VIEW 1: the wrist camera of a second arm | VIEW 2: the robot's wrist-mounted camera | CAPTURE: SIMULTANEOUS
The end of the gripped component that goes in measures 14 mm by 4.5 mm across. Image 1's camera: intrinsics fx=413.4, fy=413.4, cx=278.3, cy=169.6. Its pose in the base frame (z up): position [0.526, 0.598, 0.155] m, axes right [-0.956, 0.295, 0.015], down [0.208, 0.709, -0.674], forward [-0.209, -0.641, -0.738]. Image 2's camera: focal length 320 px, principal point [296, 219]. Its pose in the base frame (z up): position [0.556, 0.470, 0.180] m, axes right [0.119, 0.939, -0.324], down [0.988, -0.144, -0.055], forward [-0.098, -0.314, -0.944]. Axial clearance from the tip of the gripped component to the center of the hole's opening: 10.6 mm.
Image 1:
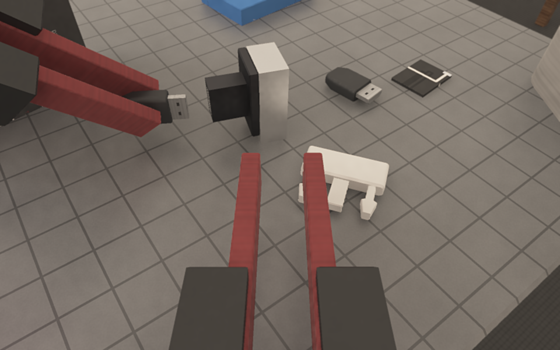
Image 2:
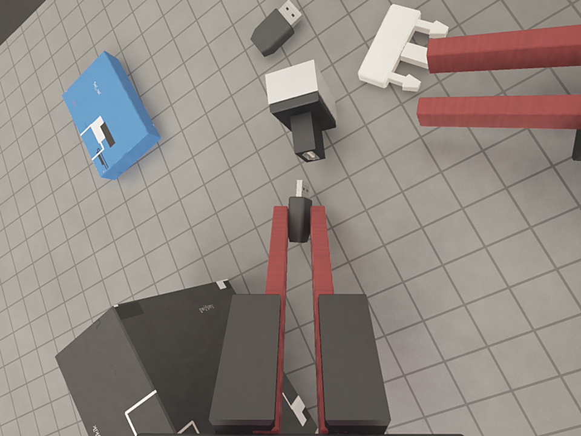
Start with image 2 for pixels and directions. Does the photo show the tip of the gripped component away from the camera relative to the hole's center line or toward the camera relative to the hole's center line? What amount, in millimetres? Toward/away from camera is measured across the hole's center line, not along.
away, 9.5 mm
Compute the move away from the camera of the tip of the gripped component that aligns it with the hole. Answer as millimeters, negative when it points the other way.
-9.5
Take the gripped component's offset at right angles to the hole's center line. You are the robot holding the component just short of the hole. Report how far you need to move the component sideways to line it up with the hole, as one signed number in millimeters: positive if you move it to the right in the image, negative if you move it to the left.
+6.2 mm
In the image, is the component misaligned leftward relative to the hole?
Yes
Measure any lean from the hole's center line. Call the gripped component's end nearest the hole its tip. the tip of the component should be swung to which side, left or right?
left
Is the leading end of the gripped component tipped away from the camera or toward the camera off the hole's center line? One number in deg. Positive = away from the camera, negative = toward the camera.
-3
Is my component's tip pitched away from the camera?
No.
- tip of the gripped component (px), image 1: [187, 105]
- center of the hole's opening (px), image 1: [208, 100]
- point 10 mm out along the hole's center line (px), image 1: [189, 103]
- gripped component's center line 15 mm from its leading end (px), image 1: [158, 107]
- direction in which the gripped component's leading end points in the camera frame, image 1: [0.99, -0.07, 0.09]
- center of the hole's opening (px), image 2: [310, 156]
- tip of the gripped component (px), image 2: [302, 181]
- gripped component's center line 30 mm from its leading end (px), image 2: [298, 237]
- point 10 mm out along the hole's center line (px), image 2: [313, 175]
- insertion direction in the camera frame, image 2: [-0.12, -0.99, 0.10]
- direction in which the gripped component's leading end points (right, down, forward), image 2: [0.06, -1.00, 0.04]
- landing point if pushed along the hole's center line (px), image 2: [299, 162]
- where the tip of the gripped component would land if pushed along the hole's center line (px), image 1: [207, 102]
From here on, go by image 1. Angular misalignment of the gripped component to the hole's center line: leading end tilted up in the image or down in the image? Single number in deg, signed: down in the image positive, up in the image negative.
7
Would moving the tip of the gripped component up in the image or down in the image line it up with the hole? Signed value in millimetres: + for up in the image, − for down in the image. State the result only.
0.7
